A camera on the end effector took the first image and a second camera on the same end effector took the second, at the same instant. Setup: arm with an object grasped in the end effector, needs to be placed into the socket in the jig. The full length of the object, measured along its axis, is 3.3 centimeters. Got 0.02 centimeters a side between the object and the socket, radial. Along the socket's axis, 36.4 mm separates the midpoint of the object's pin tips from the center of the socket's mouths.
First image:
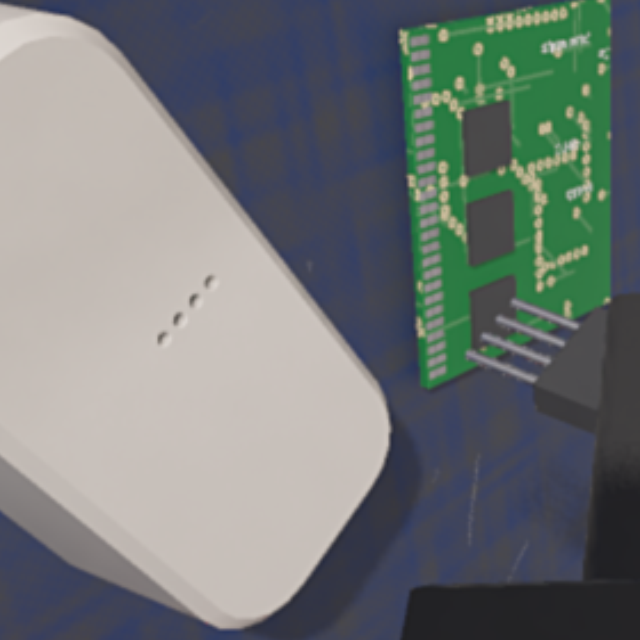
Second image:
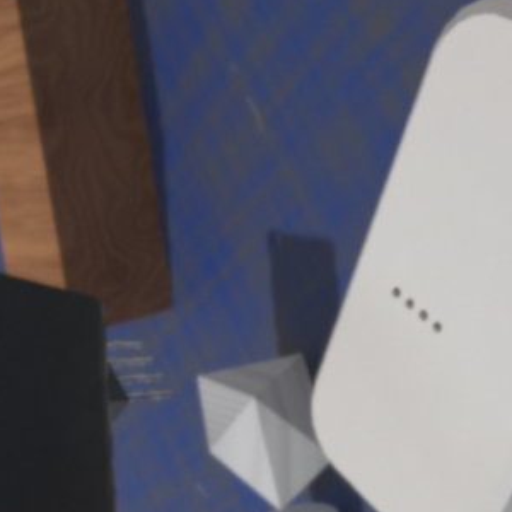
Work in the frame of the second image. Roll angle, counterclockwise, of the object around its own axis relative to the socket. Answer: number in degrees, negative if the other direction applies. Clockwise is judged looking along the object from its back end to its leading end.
-12
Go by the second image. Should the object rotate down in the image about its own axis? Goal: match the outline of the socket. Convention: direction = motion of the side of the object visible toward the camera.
no
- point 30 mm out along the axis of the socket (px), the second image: (232, 367)
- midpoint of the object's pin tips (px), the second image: (154, 367)
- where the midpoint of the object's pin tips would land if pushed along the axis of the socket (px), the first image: (210, 250)
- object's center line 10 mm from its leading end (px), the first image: (587, 365)
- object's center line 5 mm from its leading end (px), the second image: (121, 370)
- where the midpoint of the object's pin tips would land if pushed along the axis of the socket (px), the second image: (378, 298)
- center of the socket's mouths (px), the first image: (188, 310)
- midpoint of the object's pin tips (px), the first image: (491, 327)
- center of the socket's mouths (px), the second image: (416, 309)
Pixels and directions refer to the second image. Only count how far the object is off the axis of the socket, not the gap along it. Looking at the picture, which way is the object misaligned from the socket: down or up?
Up
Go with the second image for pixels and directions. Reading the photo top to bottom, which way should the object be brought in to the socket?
Toward the bottom
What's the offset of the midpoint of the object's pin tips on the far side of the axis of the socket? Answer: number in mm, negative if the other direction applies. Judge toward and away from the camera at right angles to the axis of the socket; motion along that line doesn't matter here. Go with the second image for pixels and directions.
6
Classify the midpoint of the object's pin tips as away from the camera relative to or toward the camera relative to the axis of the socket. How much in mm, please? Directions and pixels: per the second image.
away, 6 mm
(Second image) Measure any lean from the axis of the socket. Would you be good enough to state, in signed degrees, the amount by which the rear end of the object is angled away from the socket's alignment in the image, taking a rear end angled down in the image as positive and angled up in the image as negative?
-10°
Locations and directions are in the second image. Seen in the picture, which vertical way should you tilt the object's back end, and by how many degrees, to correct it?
Down, 10°
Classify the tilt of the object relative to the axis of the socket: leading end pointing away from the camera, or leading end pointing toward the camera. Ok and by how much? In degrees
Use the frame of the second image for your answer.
away, 10 degrees
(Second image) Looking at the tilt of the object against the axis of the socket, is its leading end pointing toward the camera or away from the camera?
away
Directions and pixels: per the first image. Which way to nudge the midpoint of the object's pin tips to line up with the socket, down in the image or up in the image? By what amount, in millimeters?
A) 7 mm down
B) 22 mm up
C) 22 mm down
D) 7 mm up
A
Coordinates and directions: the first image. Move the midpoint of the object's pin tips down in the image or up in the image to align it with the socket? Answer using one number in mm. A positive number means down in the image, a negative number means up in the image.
7
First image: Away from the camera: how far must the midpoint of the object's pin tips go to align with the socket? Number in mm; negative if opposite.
0
